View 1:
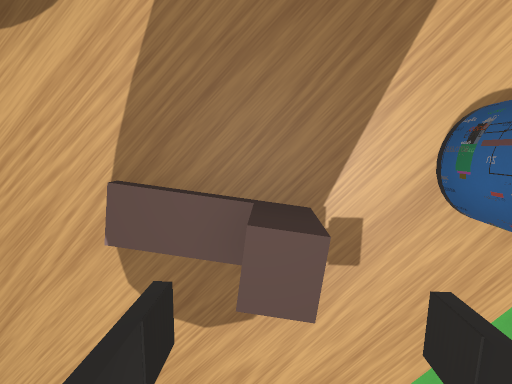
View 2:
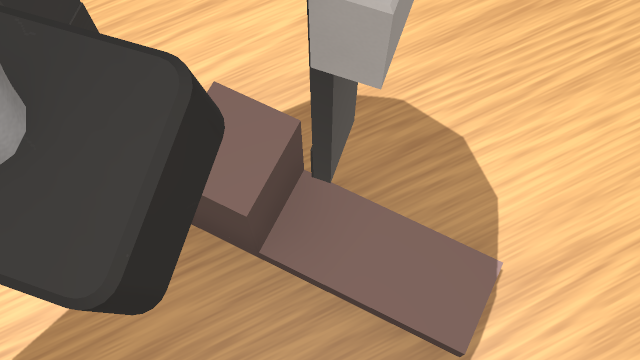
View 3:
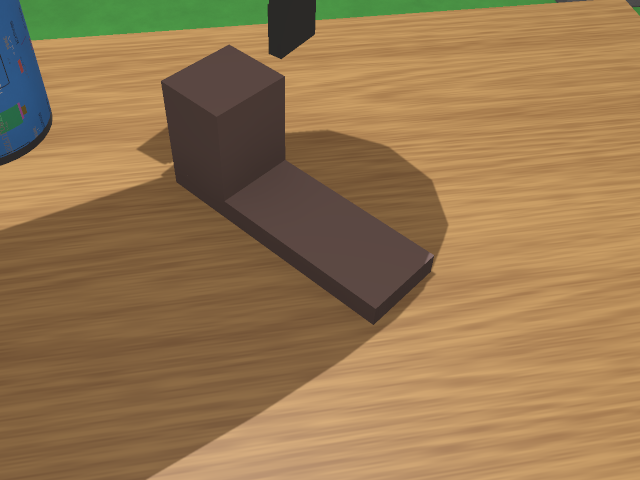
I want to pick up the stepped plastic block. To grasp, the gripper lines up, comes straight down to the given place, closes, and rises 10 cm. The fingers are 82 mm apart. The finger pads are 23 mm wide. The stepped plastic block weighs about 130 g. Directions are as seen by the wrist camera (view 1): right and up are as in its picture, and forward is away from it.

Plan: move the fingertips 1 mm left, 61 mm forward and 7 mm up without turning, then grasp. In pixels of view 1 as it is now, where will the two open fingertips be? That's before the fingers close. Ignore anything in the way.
(205, 252) and (355, 257)

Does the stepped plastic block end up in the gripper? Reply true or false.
true

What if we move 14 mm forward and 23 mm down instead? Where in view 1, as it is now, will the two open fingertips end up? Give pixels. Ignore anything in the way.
(184, 356) and (402, 367)
